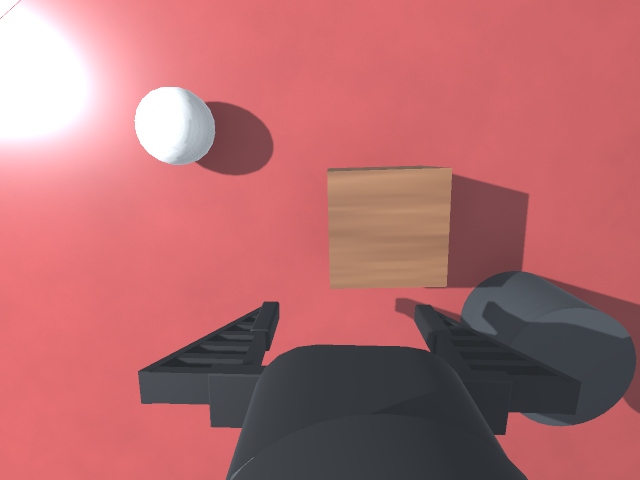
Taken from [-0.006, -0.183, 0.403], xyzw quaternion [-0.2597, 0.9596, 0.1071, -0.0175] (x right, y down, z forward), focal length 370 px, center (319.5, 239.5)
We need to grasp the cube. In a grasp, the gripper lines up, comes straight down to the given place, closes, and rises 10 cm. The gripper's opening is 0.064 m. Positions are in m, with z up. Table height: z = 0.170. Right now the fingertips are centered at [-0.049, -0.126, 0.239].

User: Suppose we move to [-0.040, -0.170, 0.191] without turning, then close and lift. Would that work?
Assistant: No.
